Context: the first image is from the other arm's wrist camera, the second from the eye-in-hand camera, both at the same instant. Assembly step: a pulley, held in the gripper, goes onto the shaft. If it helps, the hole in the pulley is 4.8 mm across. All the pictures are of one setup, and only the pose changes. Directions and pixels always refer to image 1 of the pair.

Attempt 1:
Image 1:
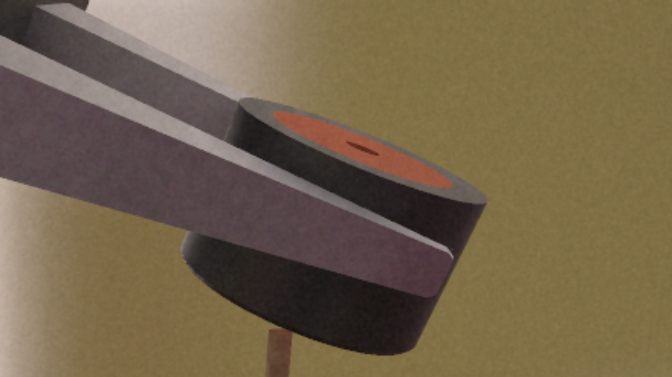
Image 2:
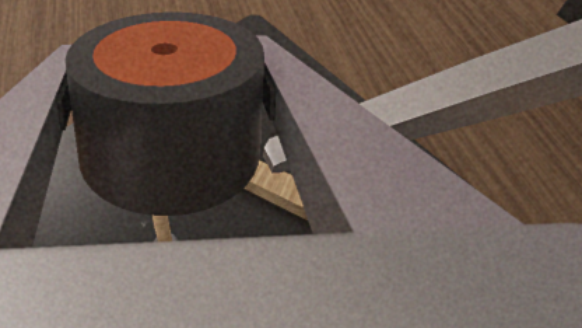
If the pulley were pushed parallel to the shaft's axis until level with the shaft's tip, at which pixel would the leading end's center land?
(292, 338)

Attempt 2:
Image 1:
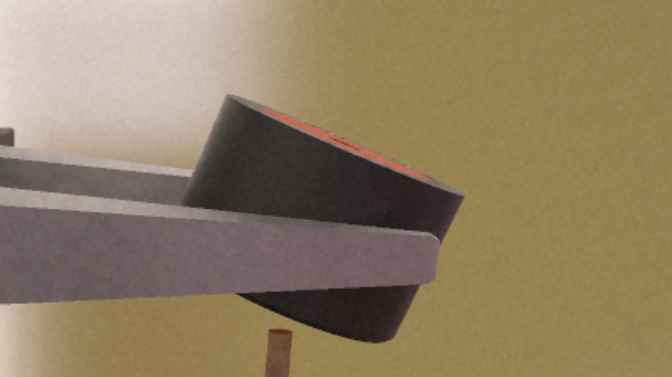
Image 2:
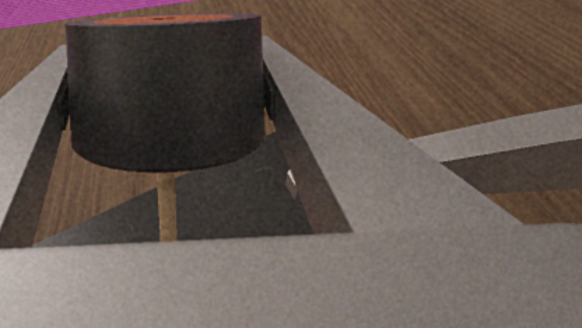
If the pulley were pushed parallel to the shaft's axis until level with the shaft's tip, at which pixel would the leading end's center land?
(273, 332)

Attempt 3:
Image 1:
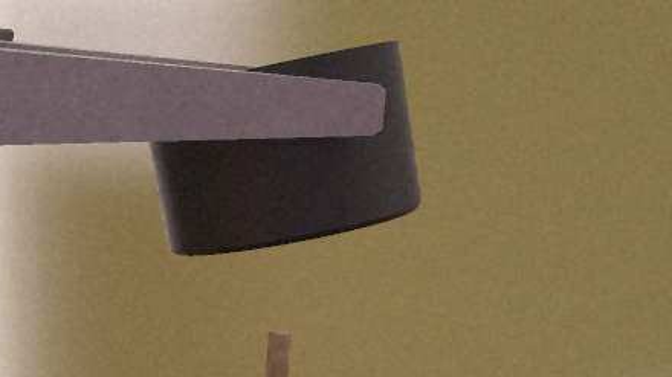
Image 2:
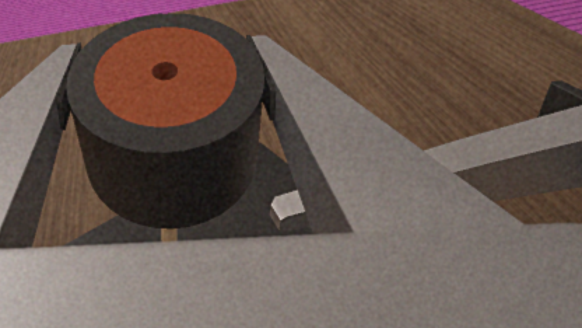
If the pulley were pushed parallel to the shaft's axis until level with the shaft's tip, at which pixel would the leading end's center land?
(285, 333)

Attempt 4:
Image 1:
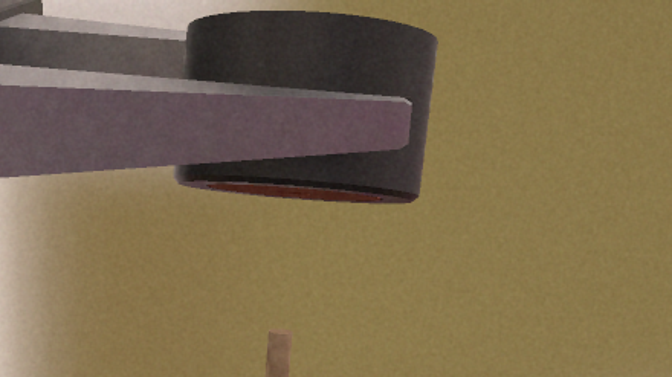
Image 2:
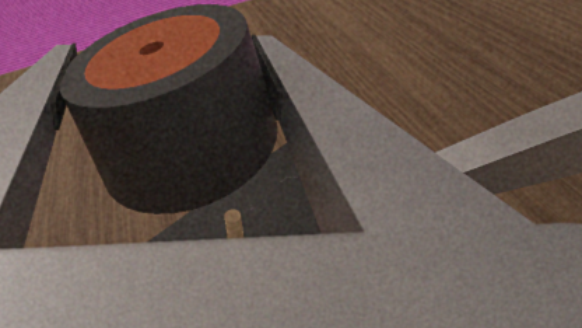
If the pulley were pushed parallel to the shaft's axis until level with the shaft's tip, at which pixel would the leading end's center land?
(283, 322)

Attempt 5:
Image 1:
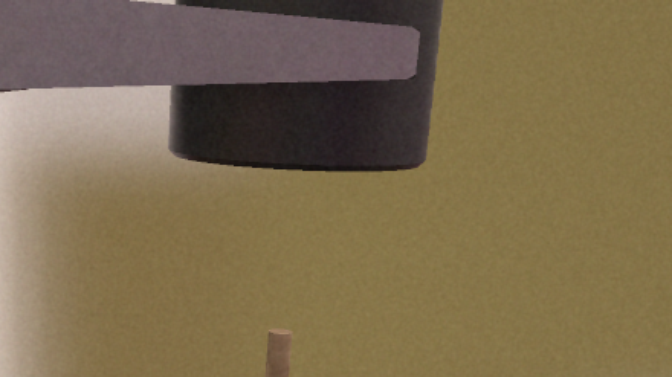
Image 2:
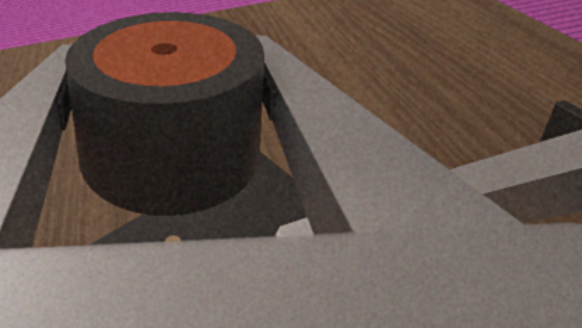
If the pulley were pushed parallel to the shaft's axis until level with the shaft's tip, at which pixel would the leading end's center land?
(280, 331)

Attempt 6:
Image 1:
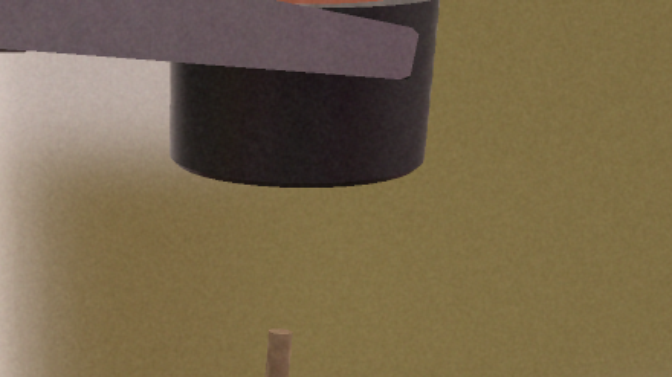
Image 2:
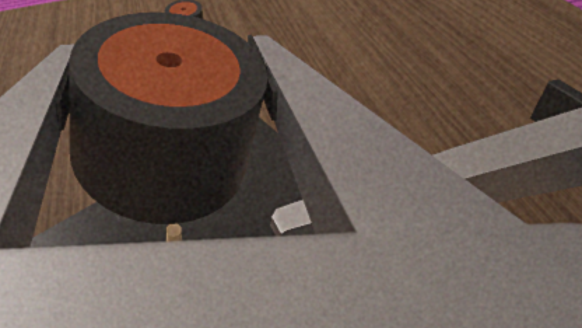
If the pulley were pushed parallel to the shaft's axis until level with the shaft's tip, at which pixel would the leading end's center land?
(281, 327)
